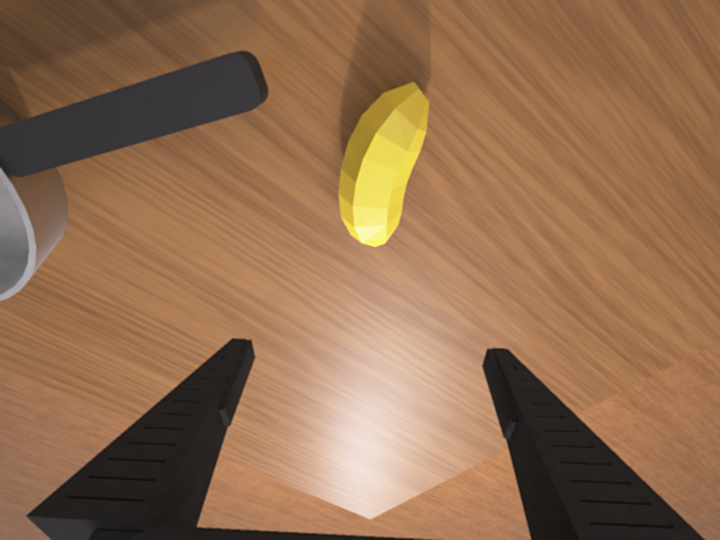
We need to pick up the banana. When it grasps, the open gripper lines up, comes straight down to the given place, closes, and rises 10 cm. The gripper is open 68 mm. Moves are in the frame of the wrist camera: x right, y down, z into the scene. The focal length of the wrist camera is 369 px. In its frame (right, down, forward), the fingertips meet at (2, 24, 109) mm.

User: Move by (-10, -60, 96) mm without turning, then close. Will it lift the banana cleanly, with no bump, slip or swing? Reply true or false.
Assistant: true

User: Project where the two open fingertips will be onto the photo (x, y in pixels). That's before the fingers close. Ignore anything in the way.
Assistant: (284, 204) and (406, 207)

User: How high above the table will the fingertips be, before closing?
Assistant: 12 mm
